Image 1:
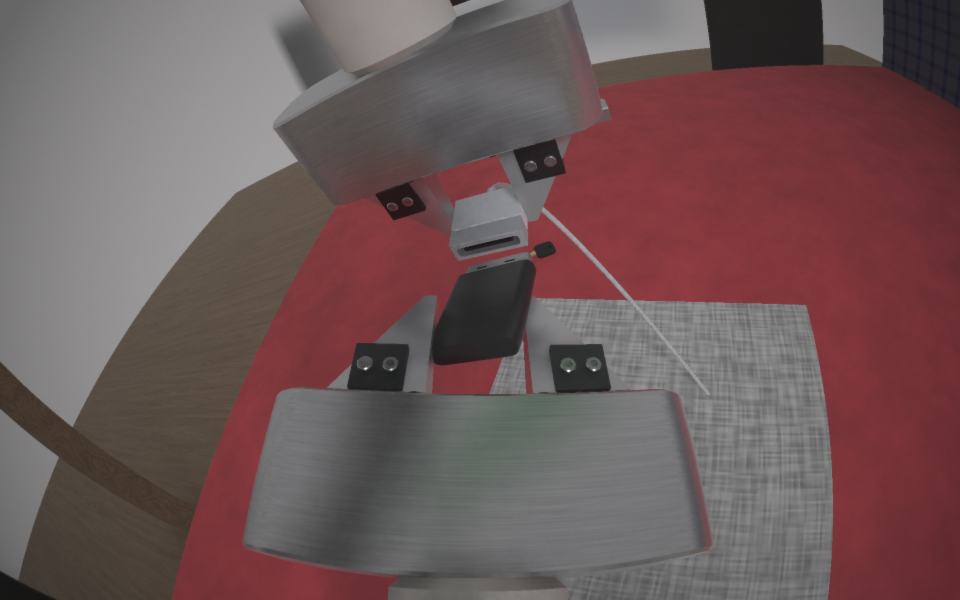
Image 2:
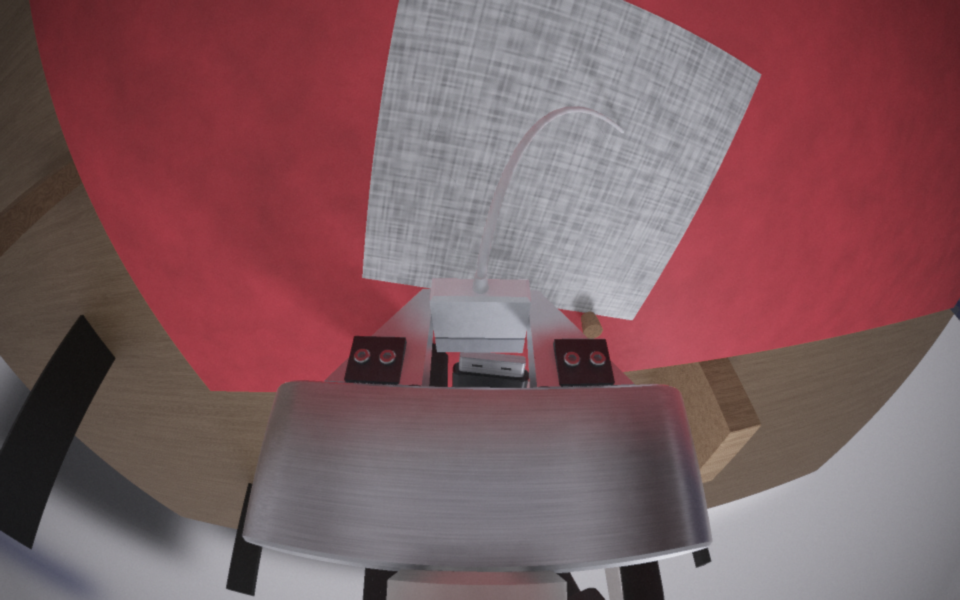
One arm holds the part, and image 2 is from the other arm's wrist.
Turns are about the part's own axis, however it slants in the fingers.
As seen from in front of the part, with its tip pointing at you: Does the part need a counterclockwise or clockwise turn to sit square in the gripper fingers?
counterclockwise
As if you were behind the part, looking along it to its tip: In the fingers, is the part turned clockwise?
no
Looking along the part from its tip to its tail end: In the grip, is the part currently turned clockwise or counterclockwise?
clockwise
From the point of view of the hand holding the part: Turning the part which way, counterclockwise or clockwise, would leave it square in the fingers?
clockwise
